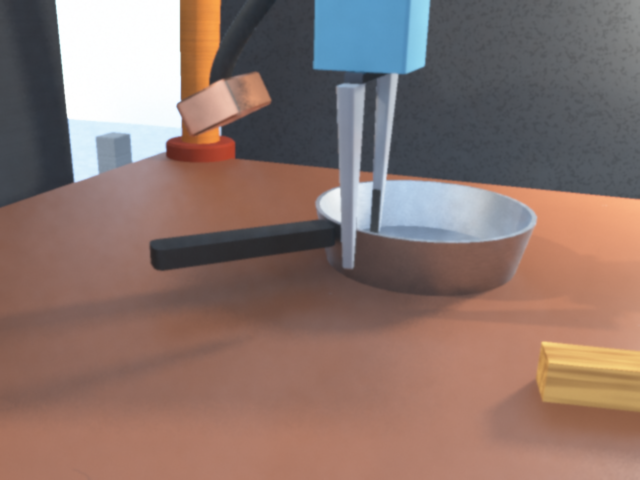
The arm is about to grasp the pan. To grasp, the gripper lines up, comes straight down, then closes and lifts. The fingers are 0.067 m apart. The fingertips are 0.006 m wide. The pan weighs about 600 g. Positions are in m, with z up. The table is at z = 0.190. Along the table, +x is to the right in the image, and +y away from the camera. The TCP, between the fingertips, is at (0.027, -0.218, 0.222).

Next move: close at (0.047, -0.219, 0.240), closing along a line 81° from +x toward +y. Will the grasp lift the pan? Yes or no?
No
